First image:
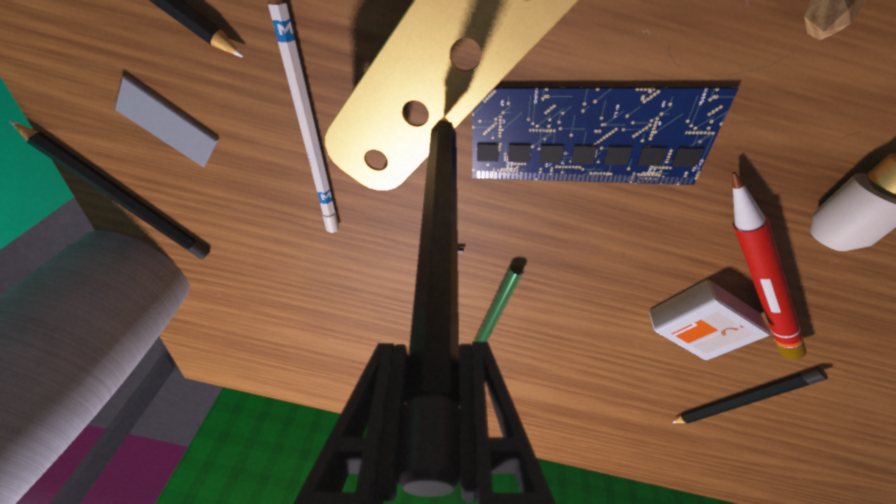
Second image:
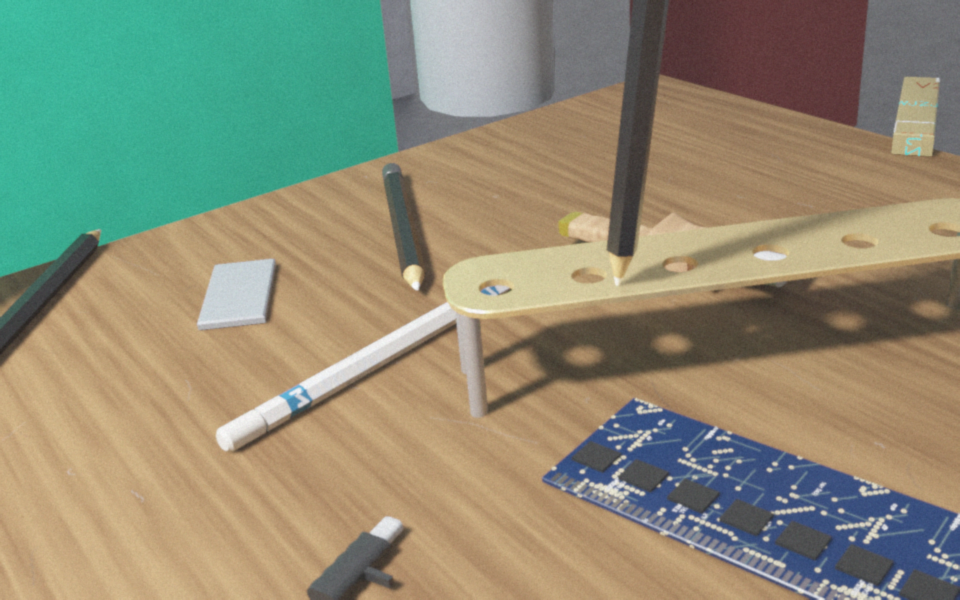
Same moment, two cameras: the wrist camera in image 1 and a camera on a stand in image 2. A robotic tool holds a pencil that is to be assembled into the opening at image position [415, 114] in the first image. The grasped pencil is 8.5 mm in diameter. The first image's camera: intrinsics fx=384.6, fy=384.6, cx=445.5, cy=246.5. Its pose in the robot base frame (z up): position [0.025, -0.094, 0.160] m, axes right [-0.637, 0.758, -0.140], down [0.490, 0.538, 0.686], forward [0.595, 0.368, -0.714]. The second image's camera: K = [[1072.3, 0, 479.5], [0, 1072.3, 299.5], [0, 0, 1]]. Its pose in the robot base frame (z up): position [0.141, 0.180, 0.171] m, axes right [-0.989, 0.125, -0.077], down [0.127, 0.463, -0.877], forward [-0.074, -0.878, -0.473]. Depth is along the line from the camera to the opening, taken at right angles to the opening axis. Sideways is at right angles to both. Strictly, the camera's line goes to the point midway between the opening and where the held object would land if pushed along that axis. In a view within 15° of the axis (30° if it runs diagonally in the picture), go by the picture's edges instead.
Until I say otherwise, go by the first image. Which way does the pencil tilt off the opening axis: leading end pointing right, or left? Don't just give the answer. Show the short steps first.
Leading end at [444, 117]
50 mm back along its center line: [440, 203]
If it were straight, that would be at [415, 205]
The difference has a component of 21.6 px right
At about 4.02 px/mm, that's 21.6 / 4.02 = 5.4 mm
Its back end leans asin(5.4 / 50) = 6° that way, so its leading end points left
=> left

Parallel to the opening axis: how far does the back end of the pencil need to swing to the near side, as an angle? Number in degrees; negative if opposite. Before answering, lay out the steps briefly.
Leading end at [444, 117]
50 mm back along its center line: [440, 203]
If it were straight, that would be at [415, 205]
The difference has a component of 10.8 px to the near side
At about 3.15 px/mm, that's 10.8 / 3.15 = 3.4 mm
Its back end leans asin(3.4 / 50) = 4° that way, so its leading end points to the far side
=> -4
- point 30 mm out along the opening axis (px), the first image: [395, 159]
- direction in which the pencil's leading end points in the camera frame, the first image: [0.01, -0.67, 0.74]
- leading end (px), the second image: [617, 284]
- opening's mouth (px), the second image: [588, 275]
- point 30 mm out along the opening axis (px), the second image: [585, 173]
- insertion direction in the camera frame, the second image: [0.08, 0.88, 0.47]
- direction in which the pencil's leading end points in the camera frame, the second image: [-0.03, 0.85, 0.53]
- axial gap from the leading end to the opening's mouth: 0.2 mm
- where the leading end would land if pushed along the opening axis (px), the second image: [617, 285]
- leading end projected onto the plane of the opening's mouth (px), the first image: [444, 116]
